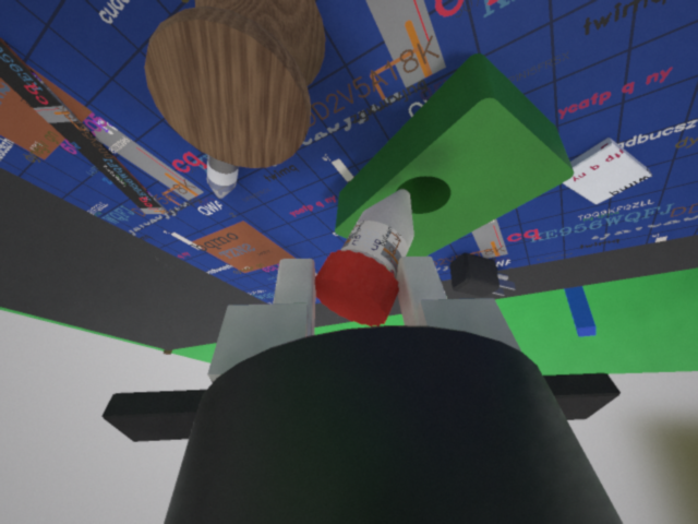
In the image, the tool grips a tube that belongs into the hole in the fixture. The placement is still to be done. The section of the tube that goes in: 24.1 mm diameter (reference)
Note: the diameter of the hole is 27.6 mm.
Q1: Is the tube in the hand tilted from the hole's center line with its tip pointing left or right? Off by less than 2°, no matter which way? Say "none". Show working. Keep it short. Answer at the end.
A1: Tip at (403, 194)
50 mm back along its center line: (359, 281)
If it were straight, that would be at (405, 294)
The difference has a component of 44.7 px left
At about 2.64 px/mm, that's 44.7 / 2.64 = 16.9 mm
Its rear end leans asin(16.9 / 50) = 20° that way, so its tip points right
Answer: Right
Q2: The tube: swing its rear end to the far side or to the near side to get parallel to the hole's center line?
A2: Far side
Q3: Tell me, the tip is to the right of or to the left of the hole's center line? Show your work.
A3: Tip at (403, 194), hole at (422, 196)
Gap along the axis ≈ 9.4 mm
Pushed straight in, it lands at (403, 179)
Its miss has a component of 18.3 px left
Scale that way ≈ 2.1 px/mm
Offset = 18.3 / 2.1 = 8.7 mm
Answer: Left
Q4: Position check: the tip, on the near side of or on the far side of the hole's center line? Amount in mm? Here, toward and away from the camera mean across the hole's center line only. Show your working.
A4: Tip at (403, 194), hole at (422, 196)
Gap along the axis ≈ 9.4 mm
Pushed straight in, it lands at (403, 179)
Its miss has a component of 18.6 px to the near side
Scale that way ≈ 1.44 px/mm
Offset = 18.6 / 1.44 = 12.9 mm
Answer: 12.9 mm to the near side
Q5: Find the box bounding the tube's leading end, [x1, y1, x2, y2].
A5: [397, 189, 409, 199]
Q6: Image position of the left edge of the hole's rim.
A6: (394, 198)
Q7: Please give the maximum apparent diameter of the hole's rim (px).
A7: 57
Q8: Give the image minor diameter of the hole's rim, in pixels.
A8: 37
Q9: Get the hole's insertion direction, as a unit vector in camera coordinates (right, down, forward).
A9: [0.07, -0.86, 0.50]
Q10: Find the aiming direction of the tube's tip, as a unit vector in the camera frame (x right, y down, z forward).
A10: [0.42, -0.77, 0.49]
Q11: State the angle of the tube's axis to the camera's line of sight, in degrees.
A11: 46
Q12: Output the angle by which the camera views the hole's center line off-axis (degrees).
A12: 48
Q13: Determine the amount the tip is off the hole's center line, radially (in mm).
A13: 15.5
